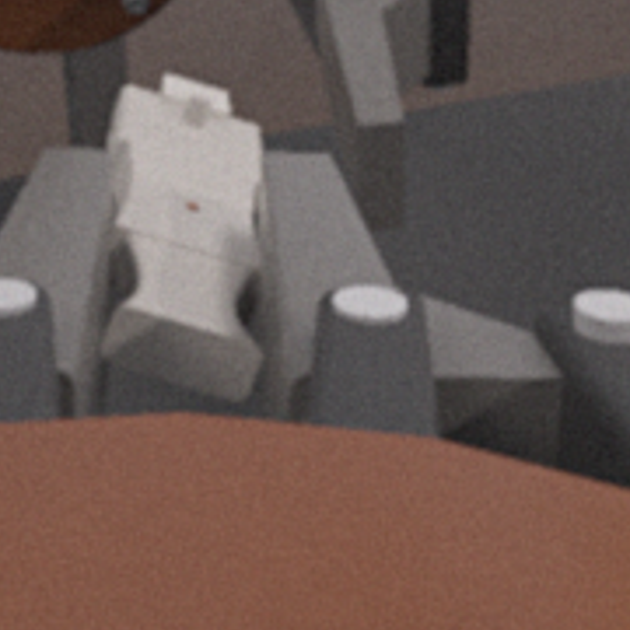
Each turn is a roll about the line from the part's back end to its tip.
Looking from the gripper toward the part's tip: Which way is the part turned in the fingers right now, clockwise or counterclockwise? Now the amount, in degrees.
clockwise, 17°
